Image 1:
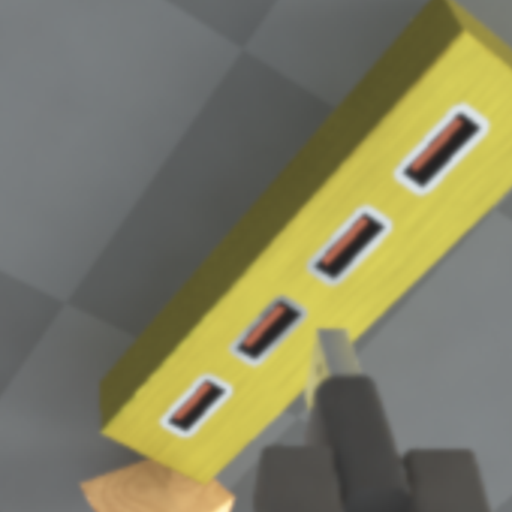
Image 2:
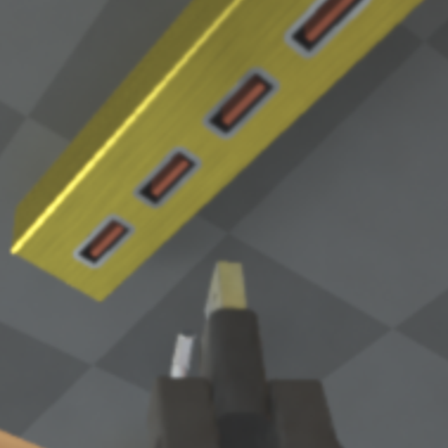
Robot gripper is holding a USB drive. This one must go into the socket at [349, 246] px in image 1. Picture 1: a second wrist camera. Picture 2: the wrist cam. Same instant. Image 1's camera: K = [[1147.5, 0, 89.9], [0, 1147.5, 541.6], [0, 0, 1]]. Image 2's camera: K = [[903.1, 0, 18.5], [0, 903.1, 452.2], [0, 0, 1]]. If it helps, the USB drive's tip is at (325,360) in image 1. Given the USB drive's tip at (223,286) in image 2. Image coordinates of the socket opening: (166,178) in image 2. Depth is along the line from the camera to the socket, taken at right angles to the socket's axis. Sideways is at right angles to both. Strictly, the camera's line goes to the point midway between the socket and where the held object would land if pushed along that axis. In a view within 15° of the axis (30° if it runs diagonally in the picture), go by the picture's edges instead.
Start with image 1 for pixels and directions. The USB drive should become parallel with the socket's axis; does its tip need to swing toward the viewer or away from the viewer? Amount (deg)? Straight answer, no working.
Toward, 1°

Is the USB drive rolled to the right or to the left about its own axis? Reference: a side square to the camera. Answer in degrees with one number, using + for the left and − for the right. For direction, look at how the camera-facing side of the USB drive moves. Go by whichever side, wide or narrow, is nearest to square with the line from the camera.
-21

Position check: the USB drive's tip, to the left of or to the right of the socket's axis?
Left

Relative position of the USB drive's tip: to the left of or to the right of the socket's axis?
Left

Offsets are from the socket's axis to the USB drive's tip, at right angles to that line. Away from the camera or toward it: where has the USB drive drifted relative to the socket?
Toward it

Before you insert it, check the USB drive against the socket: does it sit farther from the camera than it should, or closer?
Closer

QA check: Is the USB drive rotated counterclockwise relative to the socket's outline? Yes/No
Yes
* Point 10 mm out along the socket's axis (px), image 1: (359,280)
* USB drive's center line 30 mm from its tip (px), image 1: (364,499)
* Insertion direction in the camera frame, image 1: [-0.02, -0.72, 0.69]
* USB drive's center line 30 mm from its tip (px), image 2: (235,414)
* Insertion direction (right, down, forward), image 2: [0.06, -0.80, 0.60]
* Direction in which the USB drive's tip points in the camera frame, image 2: [0.07, -0.81, 0.59]
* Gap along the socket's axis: 31.3 mm
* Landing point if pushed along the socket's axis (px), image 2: (211,181)
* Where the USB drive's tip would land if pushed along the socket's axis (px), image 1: (295,245)
